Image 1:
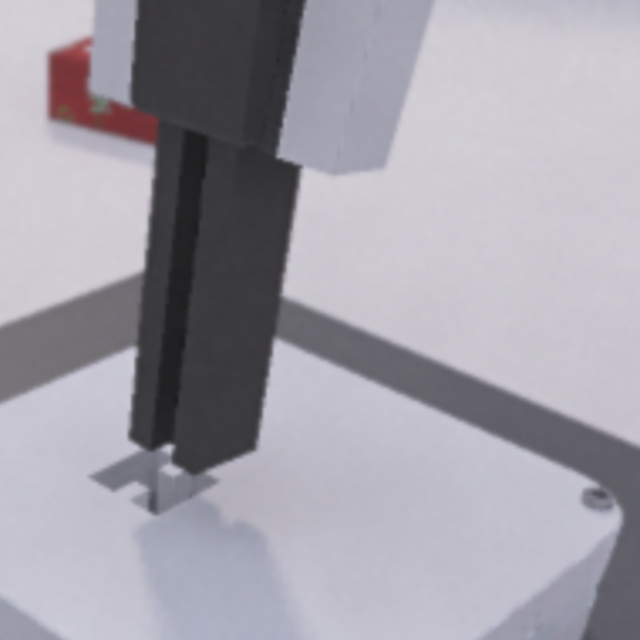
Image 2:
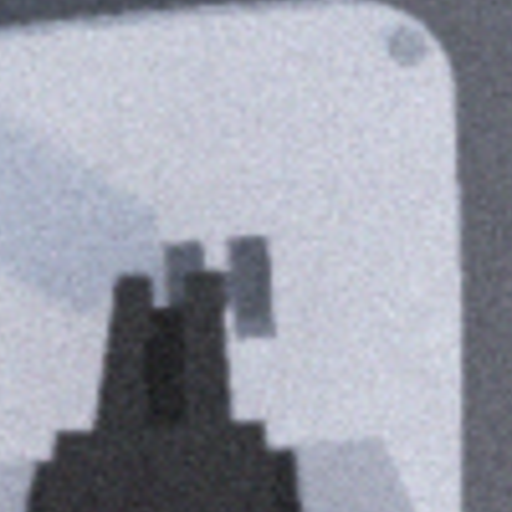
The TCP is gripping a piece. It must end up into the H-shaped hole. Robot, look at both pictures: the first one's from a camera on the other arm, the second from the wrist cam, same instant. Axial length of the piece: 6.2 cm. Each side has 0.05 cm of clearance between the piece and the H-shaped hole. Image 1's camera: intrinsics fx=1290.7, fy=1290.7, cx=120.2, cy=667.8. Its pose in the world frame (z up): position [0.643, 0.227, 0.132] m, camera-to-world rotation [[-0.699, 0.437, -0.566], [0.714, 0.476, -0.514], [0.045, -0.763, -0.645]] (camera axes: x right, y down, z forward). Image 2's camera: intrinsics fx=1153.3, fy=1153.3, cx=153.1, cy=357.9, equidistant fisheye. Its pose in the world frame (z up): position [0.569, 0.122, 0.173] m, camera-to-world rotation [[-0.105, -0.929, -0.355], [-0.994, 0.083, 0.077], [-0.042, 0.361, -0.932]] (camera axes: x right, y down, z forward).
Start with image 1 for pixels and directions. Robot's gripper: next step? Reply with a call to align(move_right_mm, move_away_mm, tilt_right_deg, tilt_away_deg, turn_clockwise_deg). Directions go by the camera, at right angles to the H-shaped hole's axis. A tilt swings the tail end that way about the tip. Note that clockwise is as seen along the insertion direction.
align(-4.9, 3.2, -2, -3, -2)
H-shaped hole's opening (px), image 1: (154, 478)
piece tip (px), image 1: (192, 447)
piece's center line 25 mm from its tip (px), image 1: (215, 267)
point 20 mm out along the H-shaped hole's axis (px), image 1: (163, 349)
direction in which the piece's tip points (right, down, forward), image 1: [-0.08, 0.79, 0.60]
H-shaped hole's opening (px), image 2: (218, 290)
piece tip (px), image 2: (172, 319)
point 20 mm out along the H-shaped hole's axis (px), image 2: (220, 346)
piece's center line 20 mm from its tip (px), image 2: (170, 393)
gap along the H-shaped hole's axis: 0.75 cm
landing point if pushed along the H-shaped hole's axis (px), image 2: (173, 300)
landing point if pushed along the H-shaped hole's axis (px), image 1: (187, 493)
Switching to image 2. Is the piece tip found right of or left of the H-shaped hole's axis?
left
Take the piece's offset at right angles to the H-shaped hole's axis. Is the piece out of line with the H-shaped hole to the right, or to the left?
left
